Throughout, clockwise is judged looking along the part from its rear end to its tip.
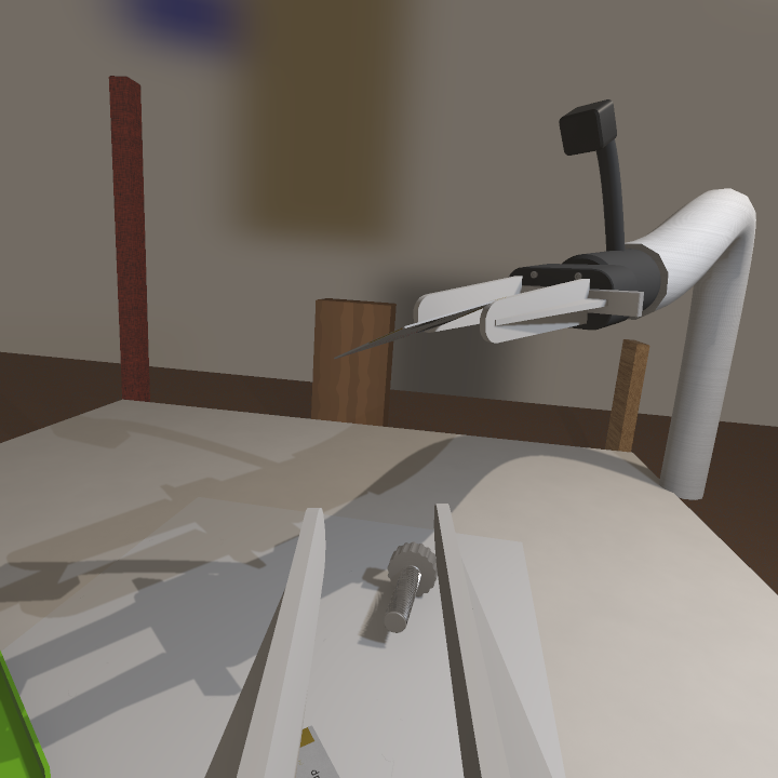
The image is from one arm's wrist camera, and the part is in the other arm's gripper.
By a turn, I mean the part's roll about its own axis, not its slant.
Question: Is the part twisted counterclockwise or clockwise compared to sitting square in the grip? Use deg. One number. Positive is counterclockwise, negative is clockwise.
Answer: -23
